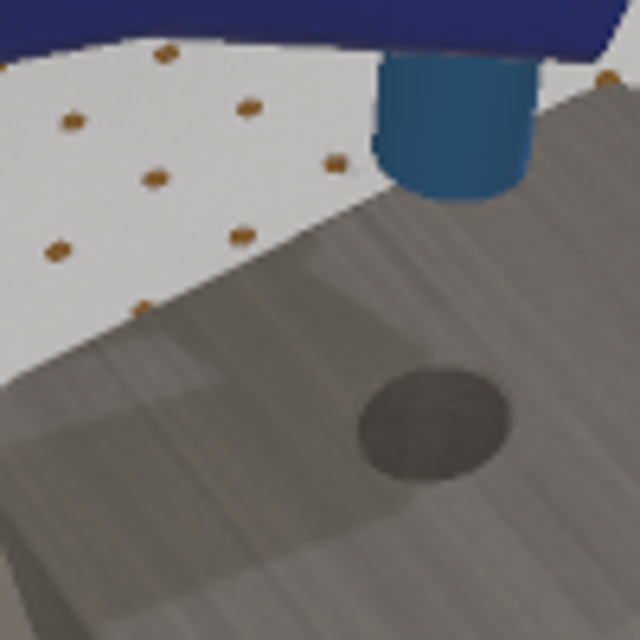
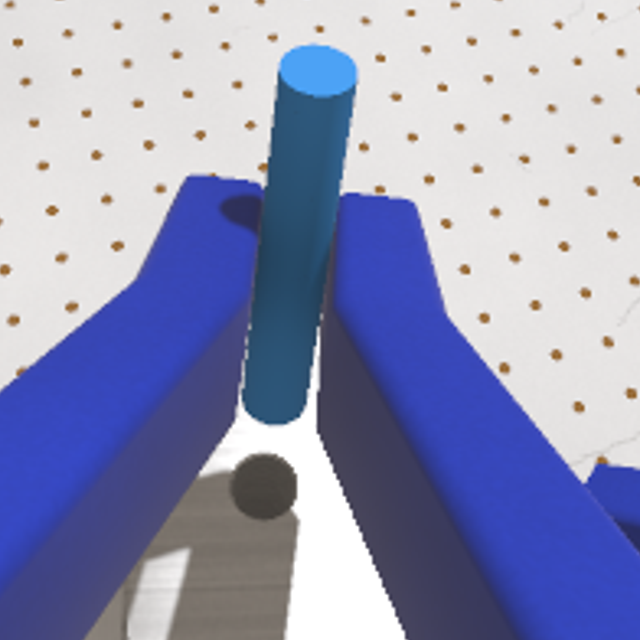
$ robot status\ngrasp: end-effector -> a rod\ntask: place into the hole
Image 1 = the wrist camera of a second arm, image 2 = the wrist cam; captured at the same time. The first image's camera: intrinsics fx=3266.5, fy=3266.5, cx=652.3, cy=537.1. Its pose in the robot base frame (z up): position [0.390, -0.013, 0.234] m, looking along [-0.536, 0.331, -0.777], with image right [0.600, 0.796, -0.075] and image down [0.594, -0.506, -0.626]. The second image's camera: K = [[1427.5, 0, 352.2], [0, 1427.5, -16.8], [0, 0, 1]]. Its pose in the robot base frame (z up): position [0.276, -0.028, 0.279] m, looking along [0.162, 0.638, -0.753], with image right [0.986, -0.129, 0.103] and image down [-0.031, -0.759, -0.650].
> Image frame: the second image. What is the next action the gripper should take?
Tilt the rod's upper end 13° nearer to the camera, pivoting on its lower end. Move the rod 3 mm nearer to the camera. Then slide it straight in.
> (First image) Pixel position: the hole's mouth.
(432, 418)
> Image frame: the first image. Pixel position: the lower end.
(451, 151)
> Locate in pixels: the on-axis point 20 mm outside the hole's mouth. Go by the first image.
(377, 133)
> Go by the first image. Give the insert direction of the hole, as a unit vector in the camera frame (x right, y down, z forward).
[0.07, 0.63, 0.78]
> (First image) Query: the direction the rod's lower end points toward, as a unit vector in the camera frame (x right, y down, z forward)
[-0.13, 0.69, 0.71]
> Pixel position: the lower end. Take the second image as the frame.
(274, 398)
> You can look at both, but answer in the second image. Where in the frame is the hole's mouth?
(264, 486)
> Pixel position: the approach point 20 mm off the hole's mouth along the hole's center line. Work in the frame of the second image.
(274, 415)
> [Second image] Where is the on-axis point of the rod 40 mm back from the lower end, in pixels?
(309, 134)
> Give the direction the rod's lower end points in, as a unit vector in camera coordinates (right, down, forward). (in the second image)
[-0.12, 0.80, 0.59]
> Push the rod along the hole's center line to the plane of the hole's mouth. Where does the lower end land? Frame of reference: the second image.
(265, 458)
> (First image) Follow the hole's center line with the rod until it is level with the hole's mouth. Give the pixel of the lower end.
(492, 392)
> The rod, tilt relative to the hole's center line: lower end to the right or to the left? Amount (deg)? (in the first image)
Left, 13°
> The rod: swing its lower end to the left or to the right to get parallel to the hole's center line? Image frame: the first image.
Right
